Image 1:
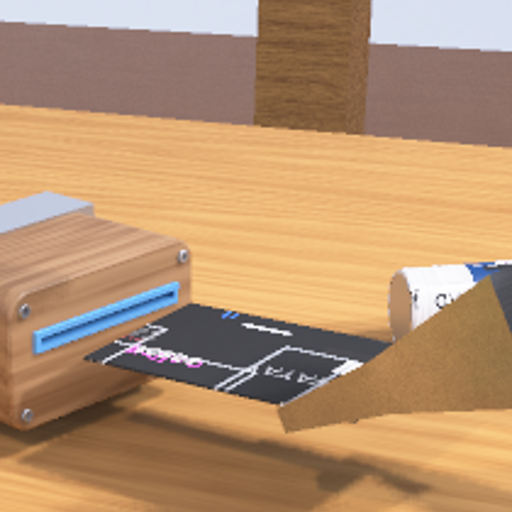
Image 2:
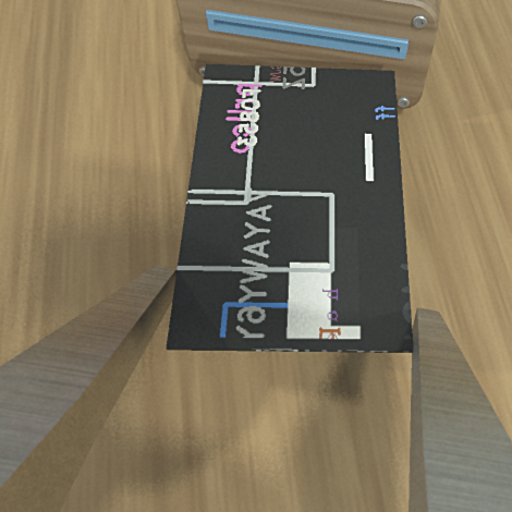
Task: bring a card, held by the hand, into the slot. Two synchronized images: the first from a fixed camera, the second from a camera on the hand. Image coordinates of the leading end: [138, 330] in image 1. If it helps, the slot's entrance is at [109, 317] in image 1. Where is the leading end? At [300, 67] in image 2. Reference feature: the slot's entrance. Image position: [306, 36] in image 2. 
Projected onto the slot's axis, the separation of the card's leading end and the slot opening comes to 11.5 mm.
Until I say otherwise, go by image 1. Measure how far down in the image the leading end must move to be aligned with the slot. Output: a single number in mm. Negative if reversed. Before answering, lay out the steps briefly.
Leading end at [138, 330], slot at [109, 317]
Gap along the axis ≈ 11.5 mm
Pushed straight in, it lands at [110, 321]
Its miss has a component of 3.1 px down in the image
Scale that way ≈ 3.42 px/mm
Offset = 3.1 / 3.42 = 0.9 mm
Final answer: -0.9
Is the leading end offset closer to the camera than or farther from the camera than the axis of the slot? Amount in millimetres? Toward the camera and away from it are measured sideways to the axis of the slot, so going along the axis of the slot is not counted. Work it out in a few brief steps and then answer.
Image 1: leading end at [138, 330], slot at [109, 317]
Image 2: leading end at [300, 67], slot at [306, 36]
Let g be the gap along the axis, d the offset away from image 1's camera, and s the offset downward in image 1
s ≈ 0.9 mm
In image 1 it looks 9.2 mm out along the axis: 0.74 g + 0.67 d = 9.2
In image 2 it looks 0.7 mm across the axis (right is positive): 0.96 d - 0.28 s = 0.7
Solving: g = 11.5 mm, d = 1.0 mm
Final answer: farther, 1.0 mm
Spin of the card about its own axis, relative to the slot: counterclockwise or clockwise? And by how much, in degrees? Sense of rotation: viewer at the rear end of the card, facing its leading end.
0°
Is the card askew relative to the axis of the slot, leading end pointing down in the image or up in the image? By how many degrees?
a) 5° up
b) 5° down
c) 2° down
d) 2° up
b
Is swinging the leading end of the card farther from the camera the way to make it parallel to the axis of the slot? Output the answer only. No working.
yes
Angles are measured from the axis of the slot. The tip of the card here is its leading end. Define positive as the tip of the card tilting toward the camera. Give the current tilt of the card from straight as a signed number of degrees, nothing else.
8
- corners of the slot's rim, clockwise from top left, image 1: [41, 338], [174, 290], [174, 297], [41, 346]
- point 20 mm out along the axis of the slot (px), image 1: [158, 333]
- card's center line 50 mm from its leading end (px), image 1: [287, 362]
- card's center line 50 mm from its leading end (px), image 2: [295, 213]
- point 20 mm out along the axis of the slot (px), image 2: [293, 86]
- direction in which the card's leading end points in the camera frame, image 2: [-0.01, -0.88, 0.48]
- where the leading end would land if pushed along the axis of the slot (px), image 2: [307, 40]
